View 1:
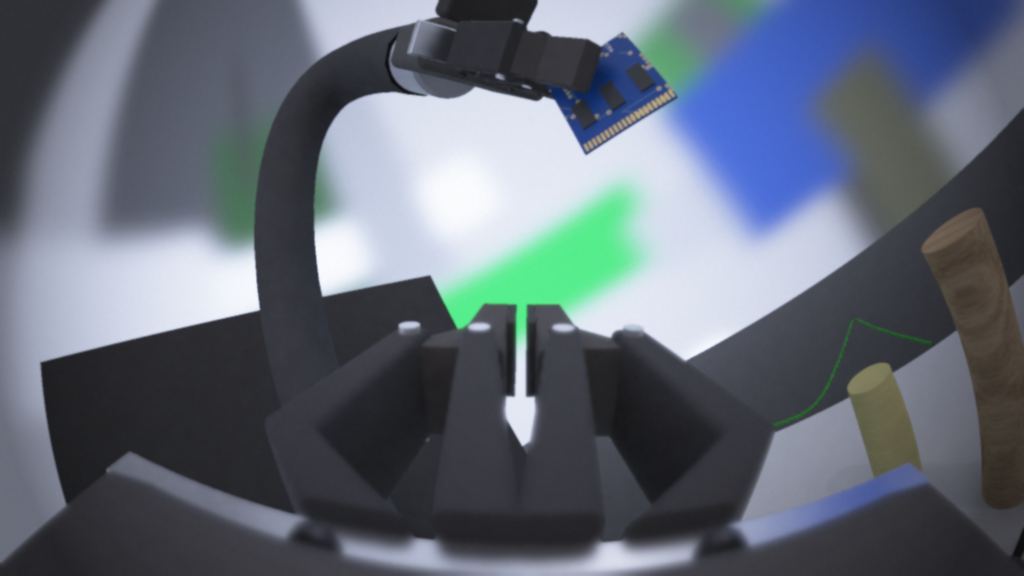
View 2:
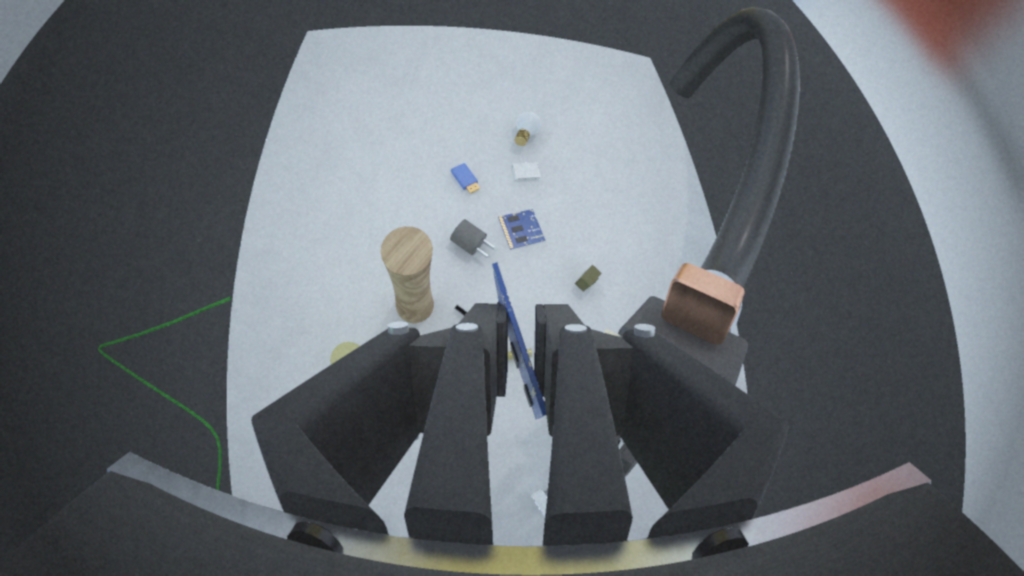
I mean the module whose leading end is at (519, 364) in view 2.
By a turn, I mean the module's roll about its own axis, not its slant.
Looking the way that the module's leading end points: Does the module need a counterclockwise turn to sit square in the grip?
no
